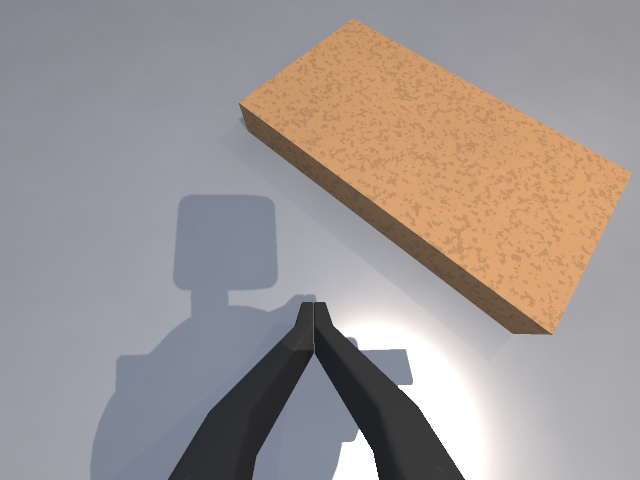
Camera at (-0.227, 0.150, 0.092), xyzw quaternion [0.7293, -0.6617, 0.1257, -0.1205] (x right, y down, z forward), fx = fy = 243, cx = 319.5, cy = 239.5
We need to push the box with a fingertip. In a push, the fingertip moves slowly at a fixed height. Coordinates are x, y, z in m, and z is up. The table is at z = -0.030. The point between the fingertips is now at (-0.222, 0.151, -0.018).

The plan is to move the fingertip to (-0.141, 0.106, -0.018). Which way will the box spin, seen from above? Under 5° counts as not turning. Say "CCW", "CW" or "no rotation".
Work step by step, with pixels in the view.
The push goes from (313, 315) to (410, 169).
In the view, it goes mostly up.
The center of mass is at (419, 149).
The push's line passes through the center of mass.
Pushing up, through the center of mass, slides it with almost no turn.
Answer: no rotation

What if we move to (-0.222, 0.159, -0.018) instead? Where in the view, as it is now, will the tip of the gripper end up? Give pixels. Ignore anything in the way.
(296, 314)

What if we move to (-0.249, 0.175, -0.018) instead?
(245, 382)

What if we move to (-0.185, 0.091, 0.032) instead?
(532, 194)
